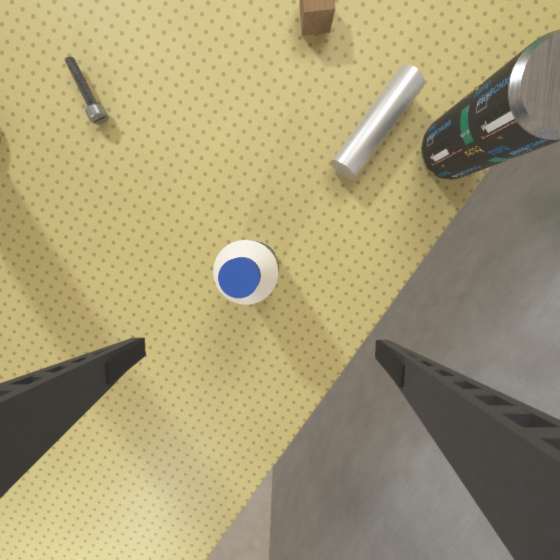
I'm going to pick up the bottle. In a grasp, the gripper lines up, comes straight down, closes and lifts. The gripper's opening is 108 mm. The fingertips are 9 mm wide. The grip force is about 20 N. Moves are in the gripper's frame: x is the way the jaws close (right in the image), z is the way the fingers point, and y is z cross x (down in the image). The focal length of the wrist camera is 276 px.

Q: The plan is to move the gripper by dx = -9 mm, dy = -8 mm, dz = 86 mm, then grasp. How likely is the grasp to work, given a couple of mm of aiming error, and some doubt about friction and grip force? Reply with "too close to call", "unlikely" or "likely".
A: unlikely

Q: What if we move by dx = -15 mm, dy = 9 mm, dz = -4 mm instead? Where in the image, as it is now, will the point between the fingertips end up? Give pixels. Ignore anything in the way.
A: [227, 368]

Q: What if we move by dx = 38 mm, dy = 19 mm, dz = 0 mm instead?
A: [340, 386]

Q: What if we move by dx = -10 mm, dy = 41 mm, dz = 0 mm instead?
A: [240, 427]
